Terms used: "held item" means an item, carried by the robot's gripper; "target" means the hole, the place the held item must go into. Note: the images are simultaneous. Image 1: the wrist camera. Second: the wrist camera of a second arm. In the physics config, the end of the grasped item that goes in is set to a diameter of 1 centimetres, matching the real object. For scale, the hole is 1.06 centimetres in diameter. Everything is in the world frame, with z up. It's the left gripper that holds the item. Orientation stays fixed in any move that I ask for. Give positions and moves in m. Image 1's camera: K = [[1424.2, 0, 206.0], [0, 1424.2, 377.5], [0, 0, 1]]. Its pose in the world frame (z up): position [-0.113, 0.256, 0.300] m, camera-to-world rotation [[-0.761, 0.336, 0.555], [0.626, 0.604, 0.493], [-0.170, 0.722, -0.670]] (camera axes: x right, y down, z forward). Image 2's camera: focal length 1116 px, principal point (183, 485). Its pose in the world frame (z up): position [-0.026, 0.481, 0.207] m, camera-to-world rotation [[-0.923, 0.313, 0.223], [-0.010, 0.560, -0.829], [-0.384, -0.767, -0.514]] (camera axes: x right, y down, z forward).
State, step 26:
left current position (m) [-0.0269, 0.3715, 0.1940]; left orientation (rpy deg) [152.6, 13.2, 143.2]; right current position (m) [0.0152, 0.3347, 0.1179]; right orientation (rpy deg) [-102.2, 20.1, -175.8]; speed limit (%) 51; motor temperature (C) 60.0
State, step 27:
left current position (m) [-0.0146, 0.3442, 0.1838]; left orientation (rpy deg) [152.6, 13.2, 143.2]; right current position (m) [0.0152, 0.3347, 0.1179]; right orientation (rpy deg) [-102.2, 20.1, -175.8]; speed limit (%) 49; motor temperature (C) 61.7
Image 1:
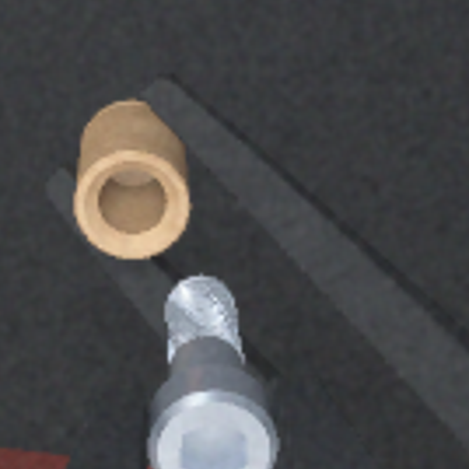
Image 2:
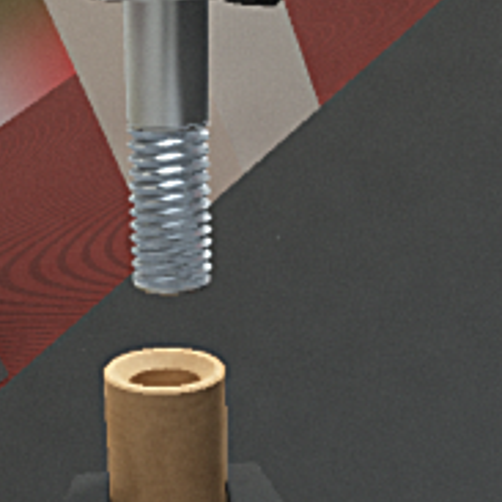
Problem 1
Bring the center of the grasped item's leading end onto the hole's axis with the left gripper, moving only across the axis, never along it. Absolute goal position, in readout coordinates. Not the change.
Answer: [-0.0124, 0.3312, 0.1829]
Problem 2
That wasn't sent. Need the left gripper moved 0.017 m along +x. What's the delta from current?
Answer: [0.0170, 0.0000, 0.0000]
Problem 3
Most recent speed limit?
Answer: 49%
